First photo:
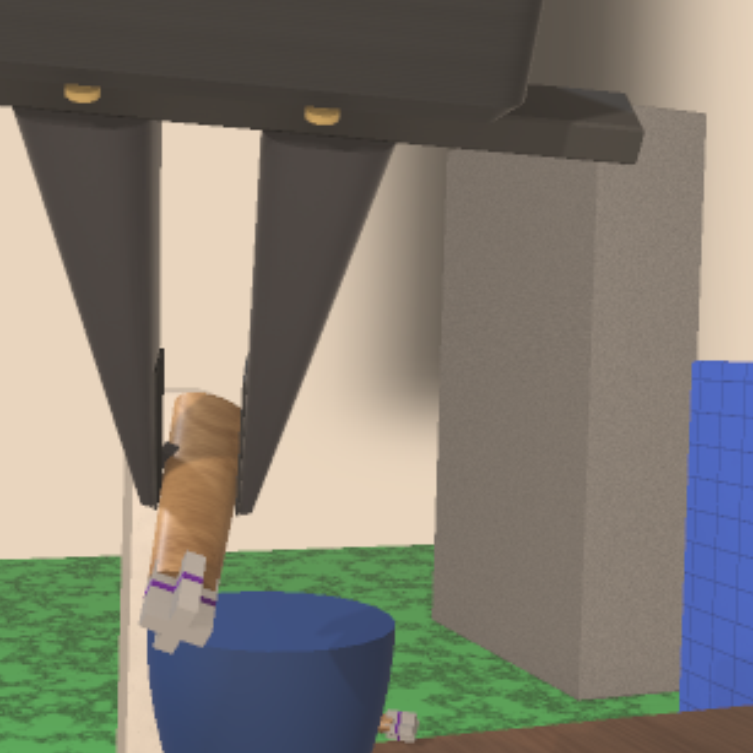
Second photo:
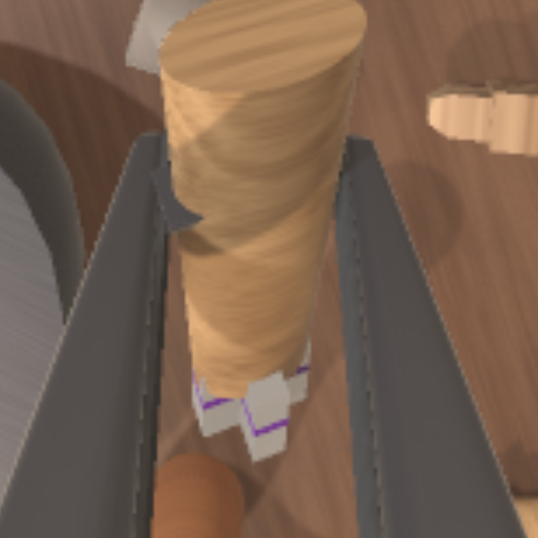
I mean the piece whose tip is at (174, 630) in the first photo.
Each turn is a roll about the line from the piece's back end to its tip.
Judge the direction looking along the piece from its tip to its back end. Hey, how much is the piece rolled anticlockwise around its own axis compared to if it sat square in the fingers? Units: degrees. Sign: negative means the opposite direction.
-20
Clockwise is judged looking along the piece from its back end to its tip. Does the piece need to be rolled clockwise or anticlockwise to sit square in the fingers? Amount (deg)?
20 degrees clockwise
